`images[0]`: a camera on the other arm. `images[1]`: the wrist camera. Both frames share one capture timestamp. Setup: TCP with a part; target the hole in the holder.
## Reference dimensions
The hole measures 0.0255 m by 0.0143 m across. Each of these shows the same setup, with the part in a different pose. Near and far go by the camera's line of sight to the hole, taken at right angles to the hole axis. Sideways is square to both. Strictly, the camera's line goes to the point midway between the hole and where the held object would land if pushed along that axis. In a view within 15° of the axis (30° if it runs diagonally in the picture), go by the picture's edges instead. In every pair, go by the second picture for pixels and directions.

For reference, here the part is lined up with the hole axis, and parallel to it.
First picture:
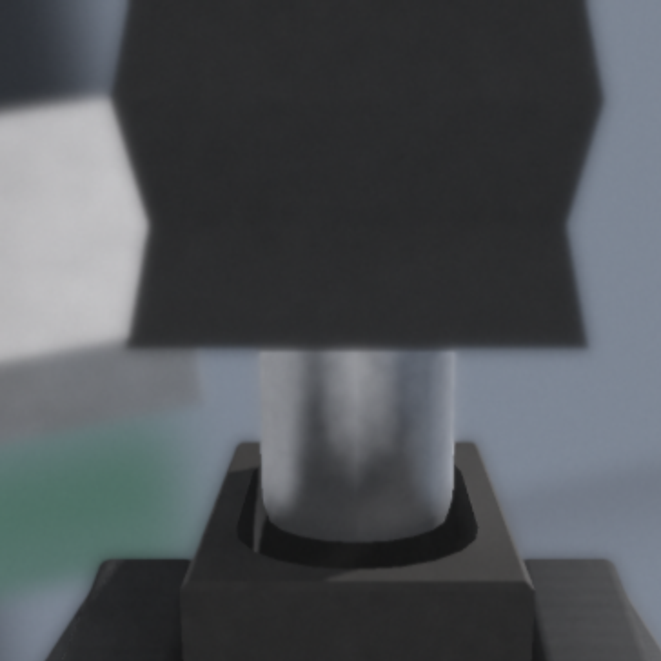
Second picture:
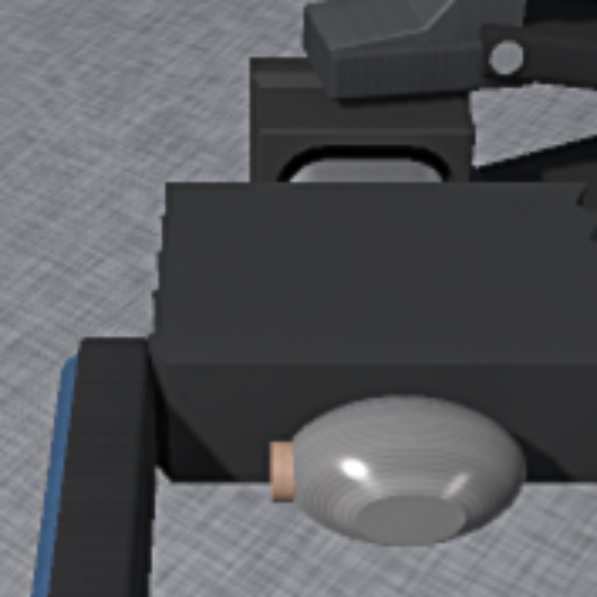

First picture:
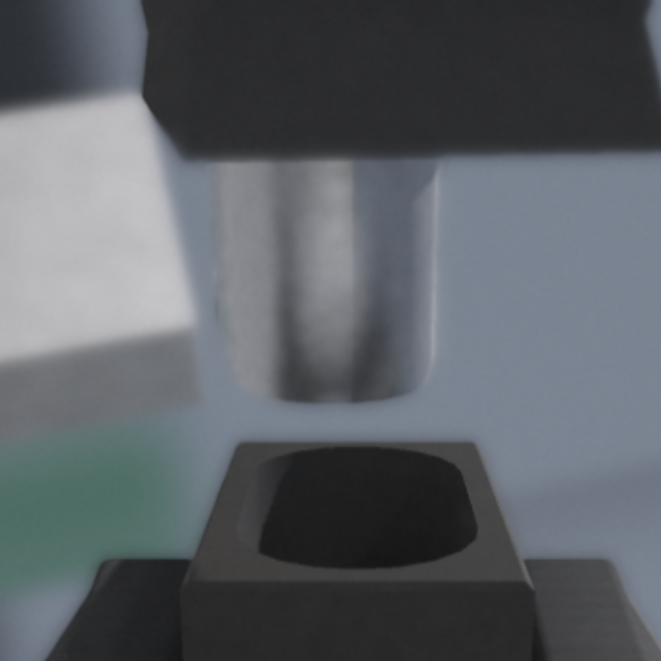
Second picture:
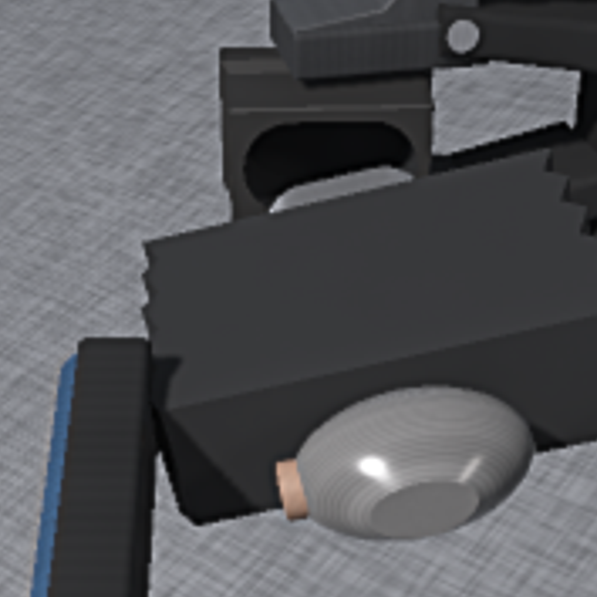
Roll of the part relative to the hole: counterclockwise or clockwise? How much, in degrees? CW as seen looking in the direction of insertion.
Counterclockwise, 11.3°
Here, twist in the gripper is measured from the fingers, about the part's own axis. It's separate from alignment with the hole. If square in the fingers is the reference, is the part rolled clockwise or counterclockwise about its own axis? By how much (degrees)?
Counterclockwise, 12.7°
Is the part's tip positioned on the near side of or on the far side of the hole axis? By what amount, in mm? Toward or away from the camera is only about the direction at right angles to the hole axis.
Far side, 3 mm
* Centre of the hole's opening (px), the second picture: x=330, y=168
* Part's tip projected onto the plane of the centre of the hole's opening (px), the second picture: x=341, y=183
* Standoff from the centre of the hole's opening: 9 mm

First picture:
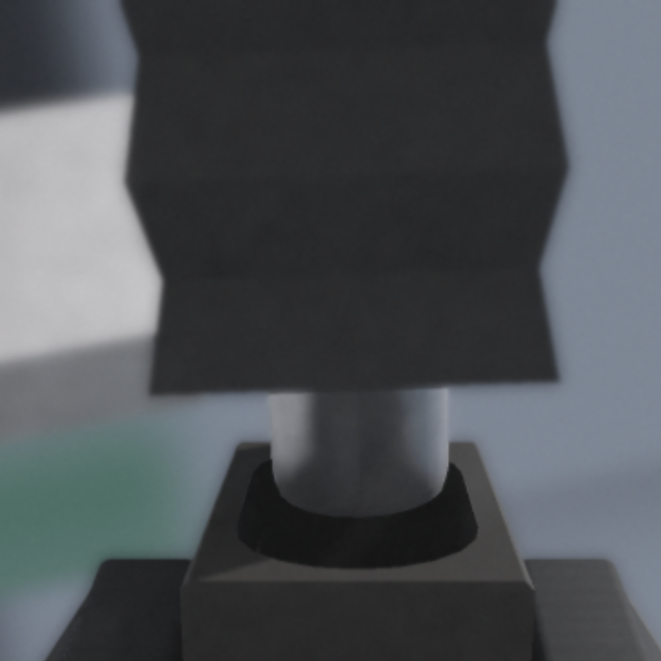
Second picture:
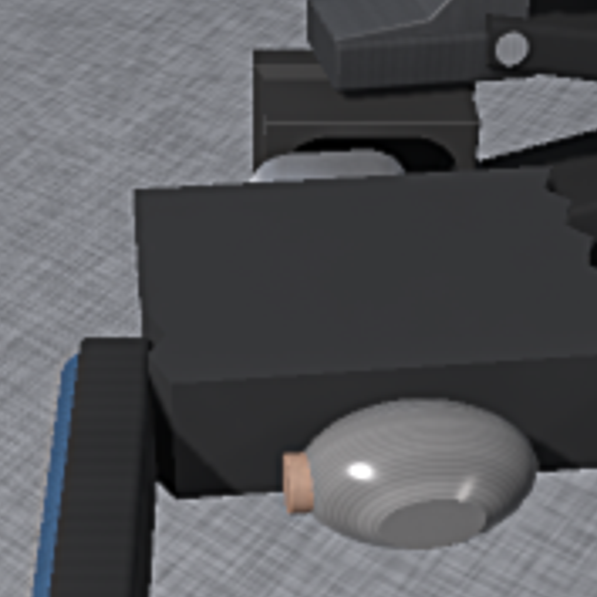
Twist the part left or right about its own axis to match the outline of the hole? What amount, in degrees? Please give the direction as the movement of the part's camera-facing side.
Right, 0.1°
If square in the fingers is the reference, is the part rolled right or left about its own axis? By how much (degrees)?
Right, 0.1°
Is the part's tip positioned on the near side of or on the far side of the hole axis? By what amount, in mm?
Near side, 1 mm
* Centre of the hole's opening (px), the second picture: x=369, y=183
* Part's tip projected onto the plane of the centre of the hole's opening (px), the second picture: x=325, y=181
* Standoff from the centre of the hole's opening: 1 mm

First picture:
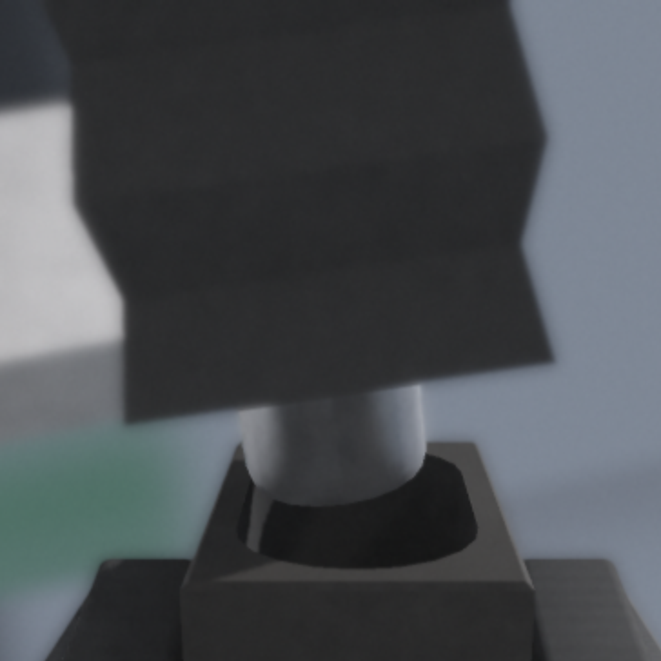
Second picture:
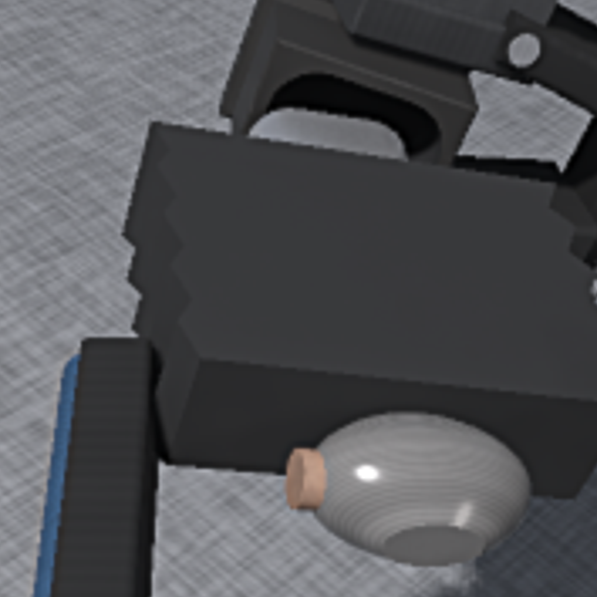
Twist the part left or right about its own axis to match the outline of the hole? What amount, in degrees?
Right, 5.0°
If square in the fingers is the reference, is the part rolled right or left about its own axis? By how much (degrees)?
Right, 15.4°
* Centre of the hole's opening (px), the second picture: x=353, y=134
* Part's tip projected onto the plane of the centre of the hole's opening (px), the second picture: x=322, y=136
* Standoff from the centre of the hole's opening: 3 mm

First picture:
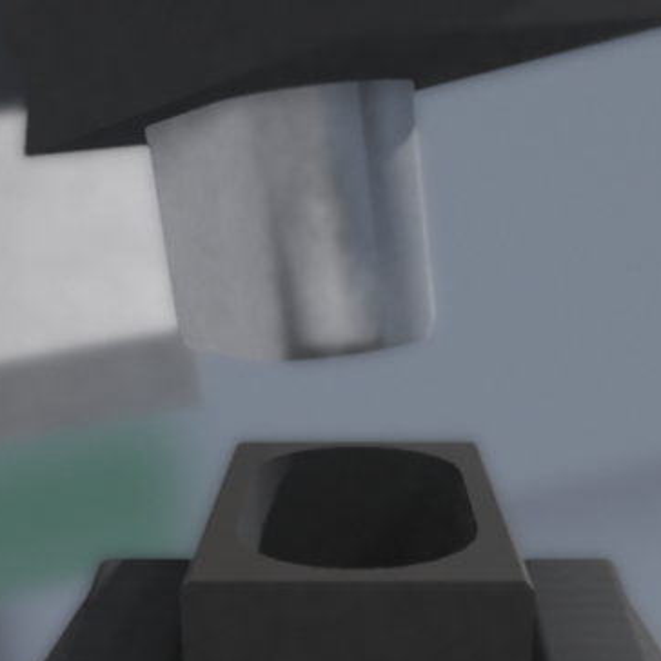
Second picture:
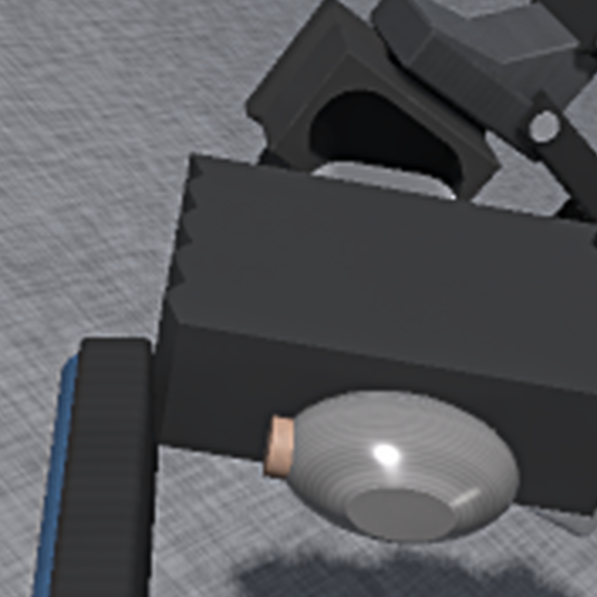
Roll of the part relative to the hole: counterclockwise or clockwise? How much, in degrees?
Counterclockwise, 27.5°
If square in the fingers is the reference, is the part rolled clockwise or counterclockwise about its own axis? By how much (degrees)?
Clockwise, 9.9°
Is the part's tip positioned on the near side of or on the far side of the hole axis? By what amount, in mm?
Far side, 1 mm
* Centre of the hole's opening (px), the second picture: x=386, y=159
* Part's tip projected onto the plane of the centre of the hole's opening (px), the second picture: x=369, y=176
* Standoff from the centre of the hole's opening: 10 mm

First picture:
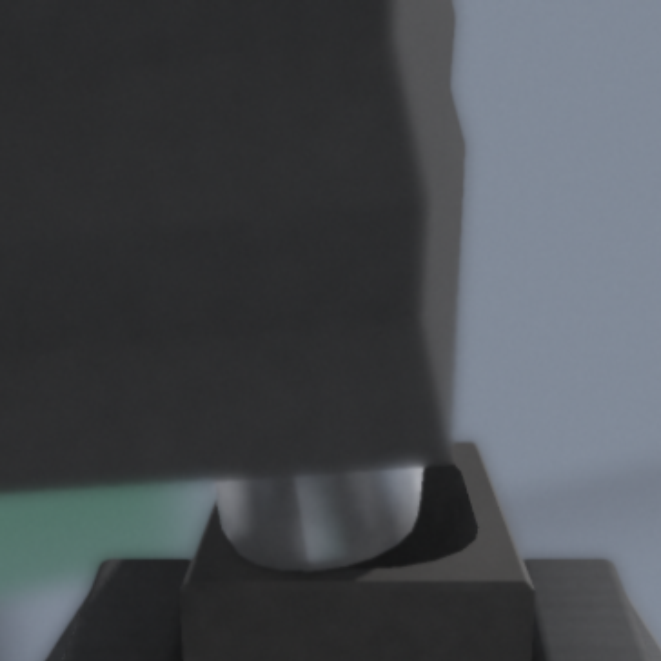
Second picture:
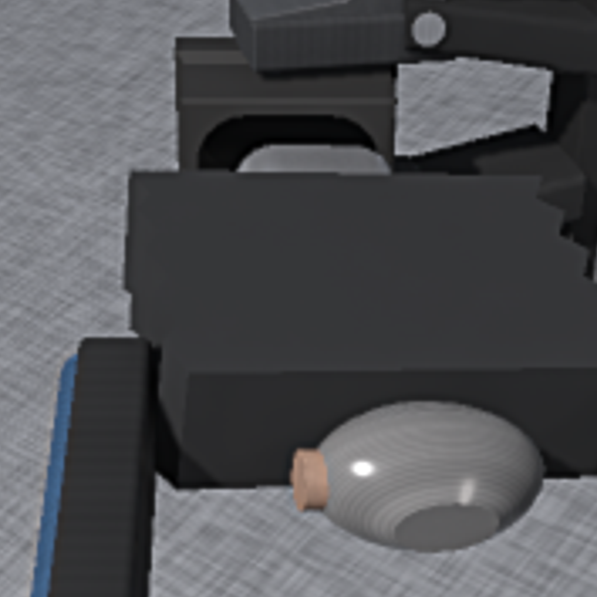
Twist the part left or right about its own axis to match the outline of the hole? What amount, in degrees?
Left, 5.9°
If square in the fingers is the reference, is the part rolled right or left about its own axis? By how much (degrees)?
Right, 6.4°
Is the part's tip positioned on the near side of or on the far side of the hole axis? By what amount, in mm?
Far side, 2 mm
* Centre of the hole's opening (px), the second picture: x=287, y=164
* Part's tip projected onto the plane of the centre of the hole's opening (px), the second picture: x=311, y=173
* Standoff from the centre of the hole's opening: 2 mm
